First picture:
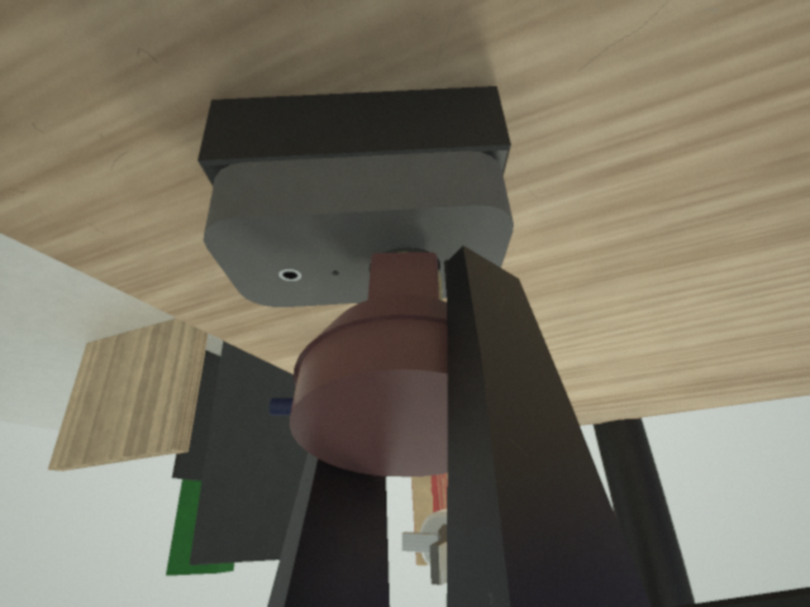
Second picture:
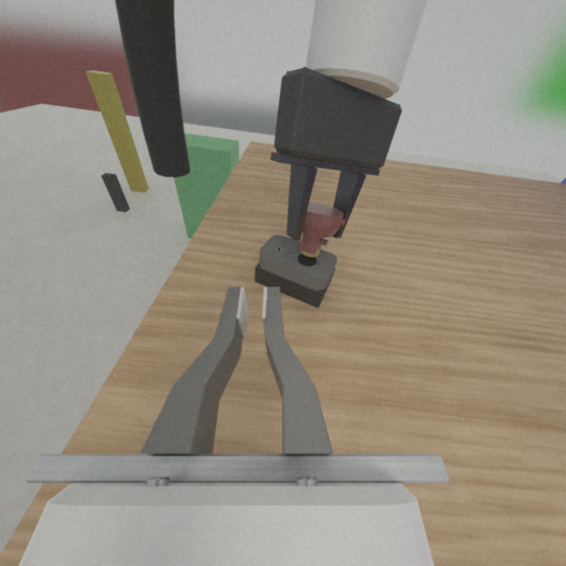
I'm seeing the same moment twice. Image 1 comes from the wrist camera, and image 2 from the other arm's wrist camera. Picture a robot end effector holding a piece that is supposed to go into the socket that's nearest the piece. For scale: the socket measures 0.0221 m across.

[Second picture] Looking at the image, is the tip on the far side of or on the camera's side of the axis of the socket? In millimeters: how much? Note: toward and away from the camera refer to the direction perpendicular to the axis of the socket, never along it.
Far side, 4.8 mm

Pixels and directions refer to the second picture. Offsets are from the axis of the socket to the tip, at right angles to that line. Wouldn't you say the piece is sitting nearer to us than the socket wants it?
No

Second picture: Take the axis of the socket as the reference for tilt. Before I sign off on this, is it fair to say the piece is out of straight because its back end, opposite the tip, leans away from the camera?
Yes

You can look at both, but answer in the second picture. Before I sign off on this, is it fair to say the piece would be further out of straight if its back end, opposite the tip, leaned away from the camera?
Yes

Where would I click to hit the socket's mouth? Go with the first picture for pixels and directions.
[405, 268]

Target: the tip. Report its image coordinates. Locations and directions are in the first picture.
[405, 276]

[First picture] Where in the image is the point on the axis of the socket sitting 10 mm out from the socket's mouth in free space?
[406, 296]

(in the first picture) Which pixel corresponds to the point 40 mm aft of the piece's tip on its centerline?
[404, 395]

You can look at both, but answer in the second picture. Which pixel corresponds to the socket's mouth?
[307, 259]

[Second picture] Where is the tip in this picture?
[309, 253]

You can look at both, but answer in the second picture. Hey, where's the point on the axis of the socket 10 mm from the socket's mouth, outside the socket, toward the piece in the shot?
[308, 252]

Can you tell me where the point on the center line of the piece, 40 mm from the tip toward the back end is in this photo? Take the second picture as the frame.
[317, 217]

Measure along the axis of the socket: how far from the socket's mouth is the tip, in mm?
5.8 mm

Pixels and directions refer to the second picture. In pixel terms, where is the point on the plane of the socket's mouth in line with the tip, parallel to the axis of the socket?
[308, 257]

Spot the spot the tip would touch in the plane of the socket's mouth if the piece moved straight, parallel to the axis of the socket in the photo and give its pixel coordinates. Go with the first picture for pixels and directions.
[404, 259]
